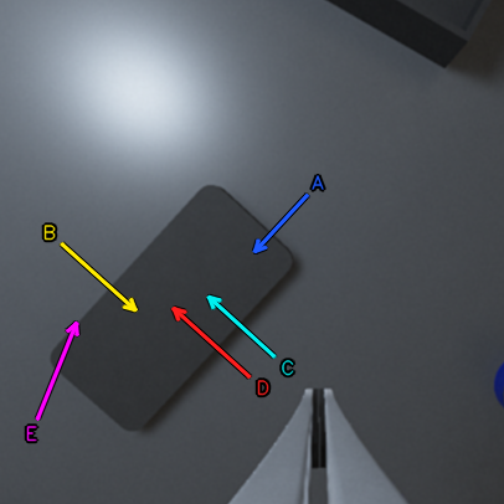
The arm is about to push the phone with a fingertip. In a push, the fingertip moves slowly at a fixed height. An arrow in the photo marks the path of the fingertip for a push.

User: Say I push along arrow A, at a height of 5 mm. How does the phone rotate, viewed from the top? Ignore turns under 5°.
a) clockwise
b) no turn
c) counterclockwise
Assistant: b
